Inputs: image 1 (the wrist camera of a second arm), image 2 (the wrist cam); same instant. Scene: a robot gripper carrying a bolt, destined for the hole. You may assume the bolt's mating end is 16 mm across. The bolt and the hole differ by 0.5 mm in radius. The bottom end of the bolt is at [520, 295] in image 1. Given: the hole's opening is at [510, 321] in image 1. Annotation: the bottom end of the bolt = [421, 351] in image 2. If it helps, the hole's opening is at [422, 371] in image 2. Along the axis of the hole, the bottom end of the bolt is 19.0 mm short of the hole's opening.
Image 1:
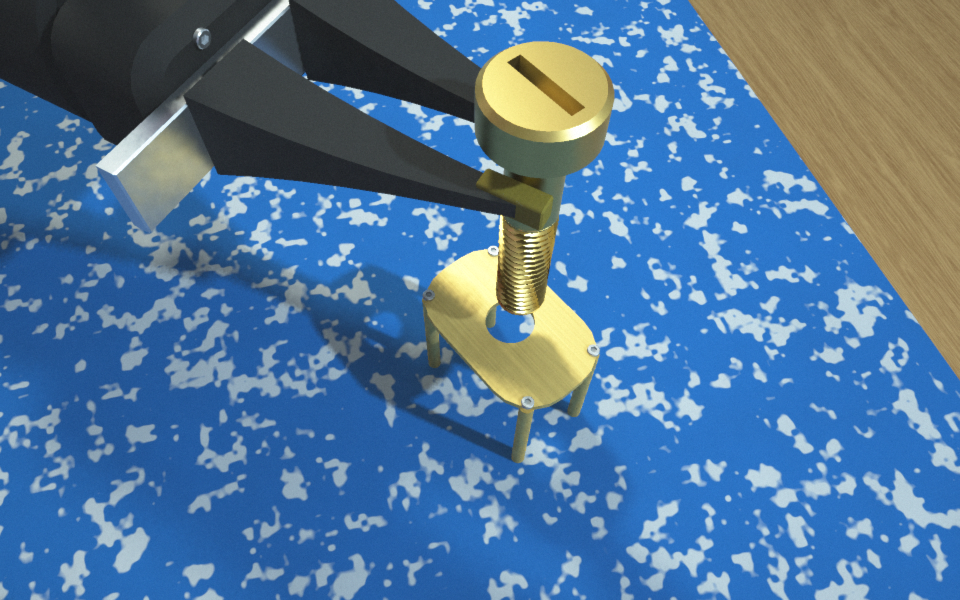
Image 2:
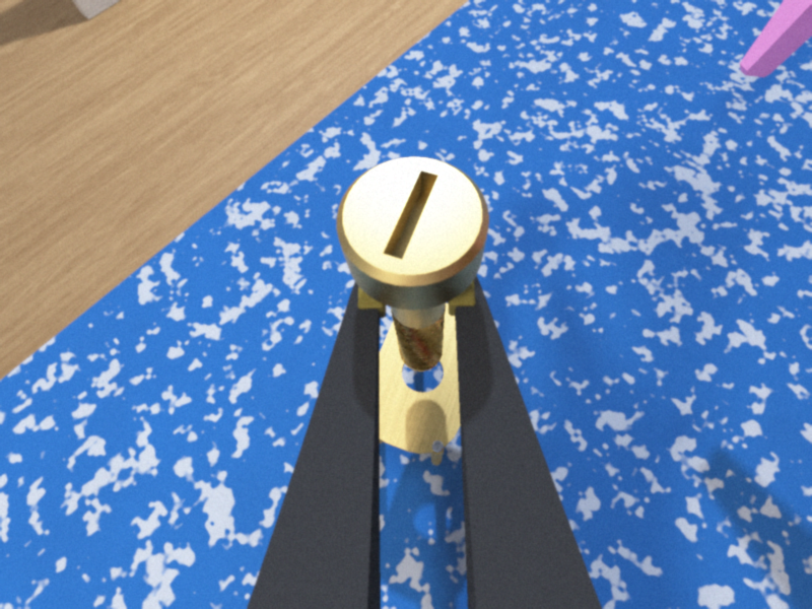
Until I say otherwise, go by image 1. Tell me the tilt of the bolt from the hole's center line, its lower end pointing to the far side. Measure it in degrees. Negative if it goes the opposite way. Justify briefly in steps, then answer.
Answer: If it were straight, the bolt would be seen about 31° from end-on
It's seen about 31° from end-on
Its back end leans 31 - 31 = 0°
Answer: 0

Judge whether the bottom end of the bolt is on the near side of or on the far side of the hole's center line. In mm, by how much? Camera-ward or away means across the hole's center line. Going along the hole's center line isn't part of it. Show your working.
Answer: Image 1: lower end at [520, 295], hole at [510, 321]
Image 2: lower end at [421, 351], hole at [422, 371]
Let g be the gap along the axis, d the offset away from image 1's camera, and s the offset to the right in image 1
s ≈ 2.3 mm
In image 1 it looks 8.6 mm out along the axis: 0.49 g + 0.87 d - 0.01 s = 8.6
In image 2 it looks 0.0 mm across the axis (right is positive): -0.94 d - 0.33 s = 0.0
Solving: g = 19.0 mm, d = -0.8 mm
Answer: 0.8 mm to the near side

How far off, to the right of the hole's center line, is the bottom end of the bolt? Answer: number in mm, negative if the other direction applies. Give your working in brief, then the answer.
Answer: Lower end at [520, 295], hole at [510, 321]
Gap along the axis ≈ 19.0 mm
Pushed straight in, it lands at [516, 323]
Its miss has a component of 6.8 px right
Scale that way ≈ 2.94 px/mm
Offset = 6.8 / 2.94 = 2.3 mm
Answer: 2.3
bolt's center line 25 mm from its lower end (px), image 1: [525, 250]
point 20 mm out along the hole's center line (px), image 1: [513, 290]
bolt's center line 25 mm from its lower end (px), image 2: [419, 327]
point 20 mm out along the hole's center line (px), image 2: [421, 357]
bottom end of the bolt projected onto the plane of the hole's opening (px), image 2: [422, 365]
